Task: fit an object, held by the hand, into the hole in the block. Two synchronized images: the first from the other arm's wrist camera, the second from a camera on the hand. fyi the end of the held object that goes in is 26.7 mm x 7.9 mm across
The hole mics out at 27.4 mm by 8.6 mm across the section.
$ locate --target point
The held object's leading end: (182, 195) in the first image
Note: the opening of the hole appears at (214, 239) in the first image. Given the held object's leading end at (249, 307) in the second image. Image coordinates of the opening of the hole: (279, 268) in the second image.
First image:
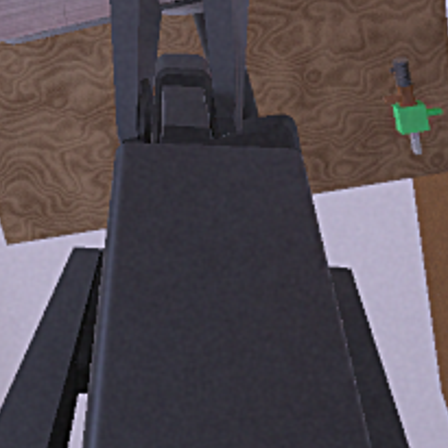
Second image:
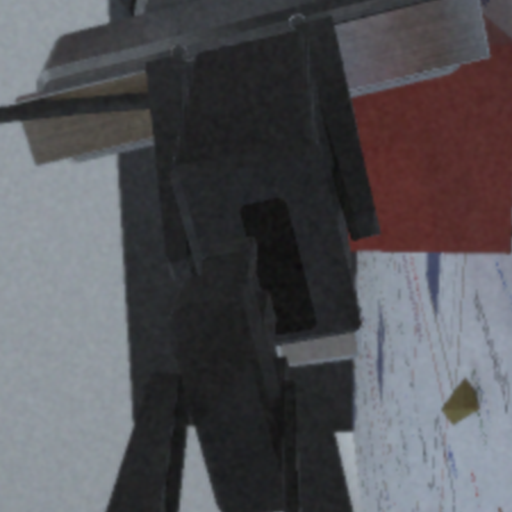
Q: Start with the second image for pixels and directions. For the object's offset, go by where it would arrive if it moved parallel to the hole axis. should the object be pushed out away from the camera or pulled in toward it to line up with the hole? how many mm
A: pushed out away from the camera, 0.9 mm

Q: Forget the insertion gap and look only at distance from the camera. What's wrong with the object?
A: Too close to the camera.

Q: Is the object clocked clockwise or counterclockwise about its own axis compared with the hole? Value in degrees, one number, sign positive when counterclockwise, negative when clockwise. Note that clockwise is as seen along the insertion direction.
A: +1

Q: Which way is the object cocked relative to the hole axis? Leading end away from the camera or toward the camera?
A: away

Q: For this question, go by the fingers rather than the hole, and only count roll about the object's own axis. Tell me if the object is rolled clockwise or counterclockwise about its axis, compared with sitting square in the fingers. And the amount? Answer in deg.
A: counterclockwise, 17°

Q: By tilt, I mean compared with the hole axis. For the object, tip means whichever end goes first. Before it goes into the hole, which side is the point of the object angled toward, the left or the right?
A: It's angled toward the right.

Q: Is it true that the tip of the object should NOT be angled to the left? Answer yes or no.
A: no
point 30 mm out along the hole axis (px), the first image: (208, 144)
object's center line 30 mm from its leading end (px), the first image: (179, 139)
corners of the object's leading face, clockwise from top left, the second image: (209, 245), (254, 235), (290, 369), (245, 378)
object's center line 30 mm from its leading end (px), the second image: (235, 384)
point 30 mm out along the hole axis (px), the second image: (281, 361)
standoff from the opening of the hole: 15.8 mm
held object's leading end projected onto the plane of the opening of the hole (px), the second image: (251, 262)
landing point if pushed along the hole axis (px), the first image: (182, 250)
